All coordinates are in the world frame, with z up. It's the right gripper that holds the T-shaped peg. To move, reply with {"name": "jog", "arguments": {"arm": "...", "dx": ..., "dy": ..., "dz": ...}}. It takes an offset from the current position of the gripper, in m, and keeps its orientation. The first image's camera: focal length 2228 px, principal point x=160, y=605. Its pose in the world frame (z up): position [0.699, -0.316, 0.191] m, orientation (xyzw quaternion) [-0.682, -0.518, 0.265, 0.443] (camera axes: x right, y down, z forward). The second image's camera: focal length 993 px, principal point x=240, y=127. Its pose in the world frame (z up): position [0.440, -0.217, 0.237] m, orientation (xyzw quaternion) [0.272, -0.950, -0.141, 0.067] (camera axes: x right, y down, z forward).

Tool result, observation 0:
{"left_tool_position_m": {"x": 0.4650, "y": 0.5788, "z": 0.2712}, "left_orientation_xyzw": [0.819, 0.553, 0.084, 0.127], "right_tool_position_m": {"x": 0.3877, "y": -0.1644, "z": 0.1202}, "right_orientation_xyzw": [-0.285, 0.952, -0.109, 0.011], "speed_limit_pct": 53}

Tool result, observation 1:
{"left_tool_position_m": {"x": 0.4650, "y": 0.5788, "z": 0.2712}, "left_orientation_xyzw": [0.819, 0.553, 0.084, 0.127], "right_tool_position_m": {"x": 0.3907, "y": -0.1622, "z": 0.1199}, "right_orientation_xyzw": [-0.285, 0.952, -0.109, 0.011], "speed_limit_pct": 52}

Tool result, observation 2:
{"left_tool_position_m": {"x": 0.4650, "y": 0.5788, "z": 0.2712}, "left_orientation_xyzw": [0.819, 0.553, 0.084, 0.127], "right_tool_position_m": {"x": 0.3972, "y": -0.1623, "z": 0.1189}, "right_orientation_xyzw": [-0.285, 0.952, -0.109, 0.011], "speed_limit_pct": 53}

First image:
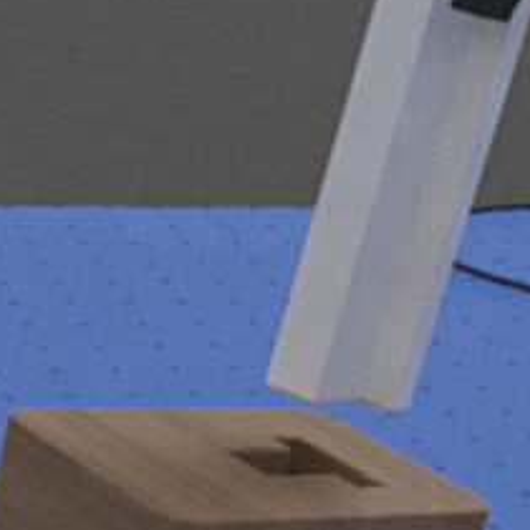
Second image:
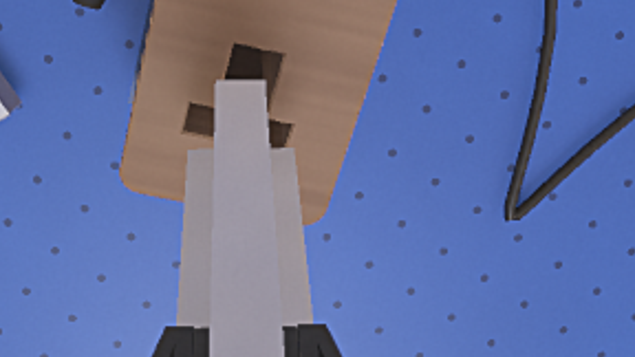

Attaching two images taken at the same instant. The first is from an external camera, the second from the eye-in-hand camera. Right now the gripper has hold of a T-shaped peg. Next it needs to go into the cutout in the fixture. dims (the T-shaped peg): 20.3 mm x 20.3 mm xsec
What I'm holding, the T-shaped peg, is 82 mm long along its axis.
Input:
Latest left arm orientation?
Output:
[0.819, 0.553, 0.084, 0.127]
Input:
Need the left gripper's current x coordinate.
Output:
0.4650 m
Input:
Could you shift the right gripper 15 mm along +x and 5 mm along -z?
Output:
{"name": "jog", "arguments": {"arm": "right", "dx": 0.0150, "dy": 0.0000, "dz": -0.0050}}
